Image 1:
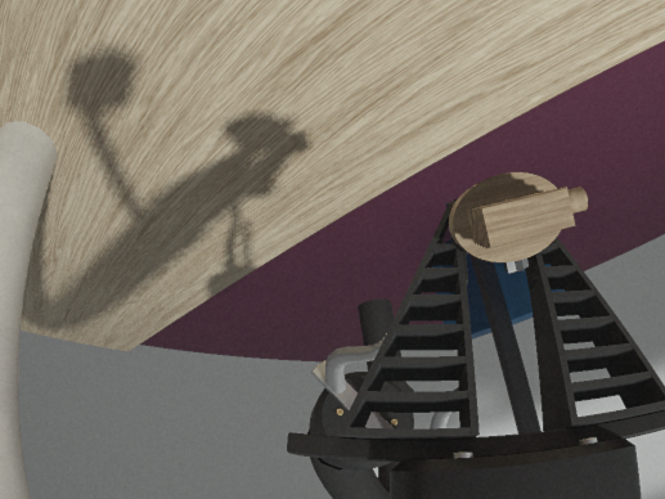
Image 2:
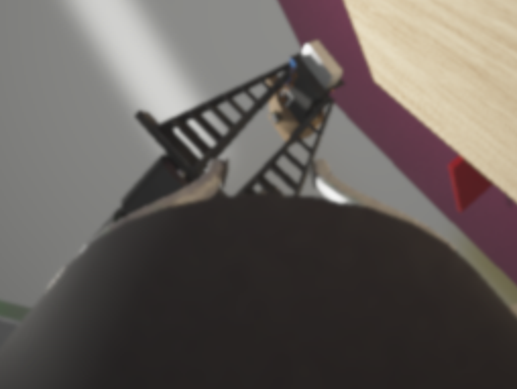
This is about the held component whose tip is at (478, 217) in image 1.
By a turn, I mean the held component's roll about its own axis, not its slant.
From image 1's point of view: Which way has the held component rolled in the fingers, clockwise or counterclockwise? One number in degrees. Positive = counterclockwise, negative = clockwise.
13

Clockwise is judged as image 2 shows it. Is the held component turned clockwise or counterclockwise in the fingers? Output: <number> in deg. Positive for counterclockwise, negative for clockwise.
-13

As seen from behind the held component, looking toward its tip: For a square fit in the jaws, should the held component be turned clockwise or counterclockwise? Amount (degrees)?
clockwise, 13°

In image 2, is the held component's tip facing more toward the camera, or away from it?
toward

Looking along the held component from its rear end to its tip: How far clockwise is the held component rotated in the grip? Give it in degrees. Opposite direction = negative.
-13
